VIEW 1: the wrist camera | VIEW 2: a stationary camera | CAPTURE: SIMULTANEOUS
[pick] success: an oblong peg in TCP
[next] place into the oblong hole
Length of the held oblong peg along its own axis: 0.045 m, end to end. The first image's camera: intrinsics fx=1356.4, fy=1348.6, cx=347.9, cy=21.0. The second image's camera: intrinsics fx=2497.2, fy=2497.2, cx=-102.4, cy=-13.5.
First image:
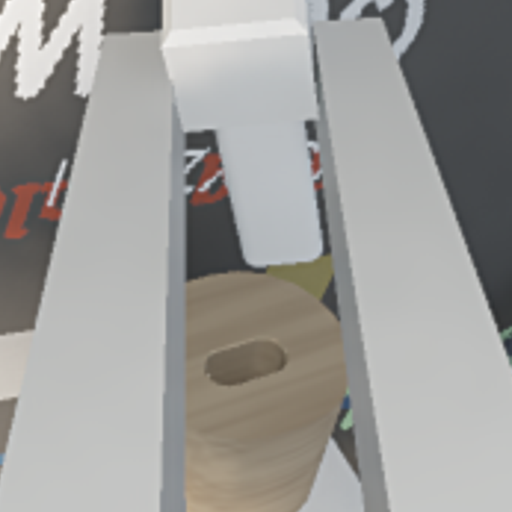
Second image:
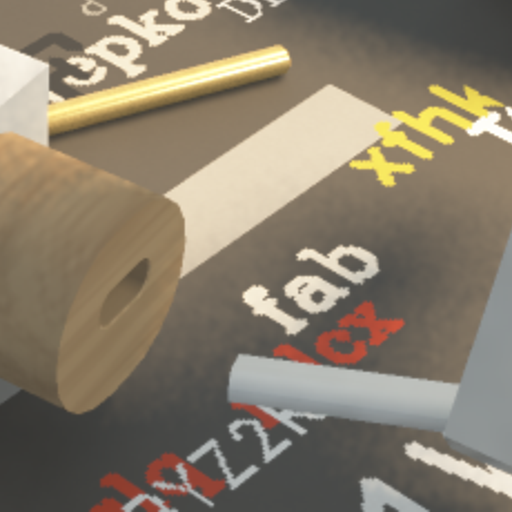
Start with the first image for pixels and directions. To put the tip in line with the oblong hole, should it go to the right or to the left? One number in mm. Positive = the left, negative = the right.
0.5
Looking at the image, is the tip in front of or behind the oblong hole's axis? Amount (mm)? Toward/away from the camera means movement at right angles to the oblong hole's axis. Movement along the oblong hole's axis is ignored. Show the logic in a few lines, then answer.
The first image: tip at [282, 249], oblong hole at [246, 360]
The second image: tip at [234, 377], oblong hole at [125, 293]
Let g be the gap along the axis, d the offset away from the first image's camera, and s the offset to the right in the first image
s ≈ 0.5 mm
In the first image it looks 13.0 mm out along the axis: 0.66 g + 0.75 d = 13.0
In the second image it looks 14.5 mm out along the axis: 0.92 g + 0.03 d - 0.38 s = 14.5
Solving: g = 15.9 mm, d = 3.4 mm
Final answer: 3.4 mm behind
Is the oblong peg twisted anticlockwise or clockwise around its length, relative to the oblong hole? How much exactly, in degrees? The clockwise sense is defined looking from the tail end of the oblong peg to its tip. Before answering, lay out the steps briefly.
Across its tip, its midline runs from [243, 253] to [322, 245]
Matched to the oblong hole, that would run from [248, 267] to [317, 231]
So it's rolled about 26° clockwise
Final answer: 26° clockwise
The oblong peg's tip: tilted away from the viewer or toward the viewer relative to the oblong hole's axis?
Away
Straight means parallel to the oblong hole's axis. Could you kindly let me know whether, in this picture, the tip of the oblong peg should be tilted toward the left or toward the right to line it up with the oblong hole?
The tip should be tilted toward the left.
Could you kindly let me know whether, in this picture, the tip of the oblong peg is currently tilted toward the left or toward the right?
The tip is tilted toward the right.
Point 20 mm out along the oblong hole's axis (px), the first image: [279, 243]
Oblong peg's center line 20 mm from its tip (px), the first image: [263, 145]
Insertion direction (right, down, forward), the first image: [-0.23, 0.80, 0.56]
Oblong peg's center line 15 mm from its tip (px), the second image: [372, 397]
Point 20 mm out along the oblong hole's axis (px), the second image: [280, 363]
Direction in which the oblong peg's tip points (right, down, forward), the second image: [-0.96, -0.10, 0.25]
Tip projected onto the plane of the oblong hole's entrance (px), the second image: [112, 321]
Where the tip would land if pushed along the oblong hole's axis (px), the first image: [256, 340]
